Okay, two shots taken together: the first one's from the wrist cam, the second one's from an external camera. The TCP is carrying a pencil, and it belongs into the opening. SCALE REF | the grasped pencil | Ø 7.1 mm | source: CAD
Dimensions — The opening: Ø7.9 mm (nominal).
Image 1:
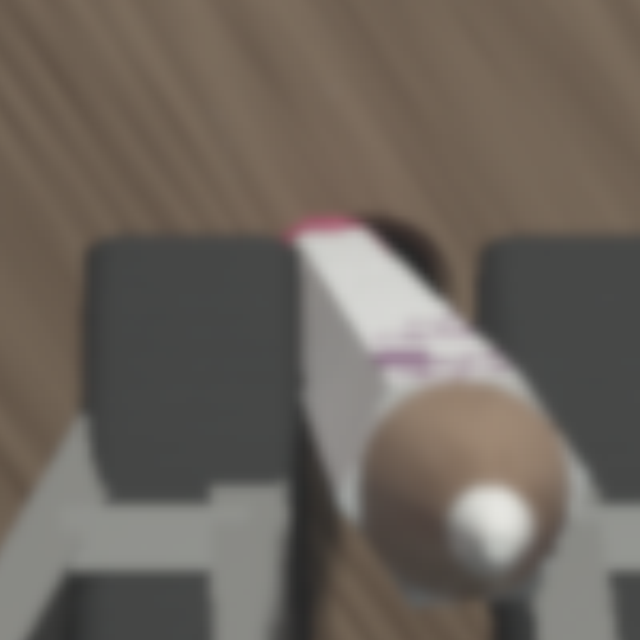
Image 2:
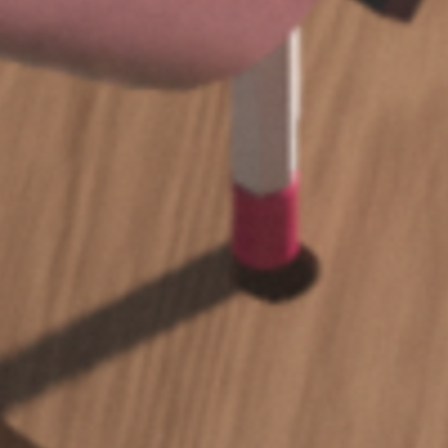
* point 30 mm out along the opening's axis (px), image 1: [403, 337]
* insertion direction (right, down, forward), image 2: [-0.03, 0.73, 0.69]

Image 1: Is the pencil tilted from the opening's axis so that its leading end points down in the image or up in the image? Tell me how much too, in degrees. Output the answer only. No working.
0°
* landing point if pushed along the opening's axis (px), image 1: [326, 278]
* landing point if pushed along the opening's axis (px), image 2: [264, 251]
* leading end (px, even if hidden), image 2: [264, 250]
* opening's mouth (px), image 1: [373, 299]
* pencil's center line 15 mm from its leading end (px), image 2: [264, 148]

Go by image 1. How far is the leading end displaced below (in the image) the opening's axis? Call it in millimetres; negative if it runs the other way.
-1.2

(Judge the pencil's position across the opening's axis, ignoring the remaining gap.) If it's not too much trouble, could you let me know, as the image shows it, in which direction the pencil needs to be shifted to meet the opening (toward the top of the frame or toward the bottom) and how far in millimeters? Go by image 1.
Toward the bottom of the frame, 1.2 mm
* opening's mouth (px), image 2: [274, 270]
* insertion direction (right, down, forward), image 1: [0.00, 0.16, 0.99]
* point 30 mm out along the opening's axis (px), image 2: [275, 62]
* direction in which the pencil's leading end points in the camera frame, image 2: [-0.03, 0.73, 0.69]
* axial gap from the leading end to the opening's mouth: 0.2 mm

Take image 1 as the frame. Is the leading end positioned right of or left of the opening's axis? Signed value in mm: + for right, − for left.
-2.6
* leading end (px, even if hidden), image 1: [326, 278]
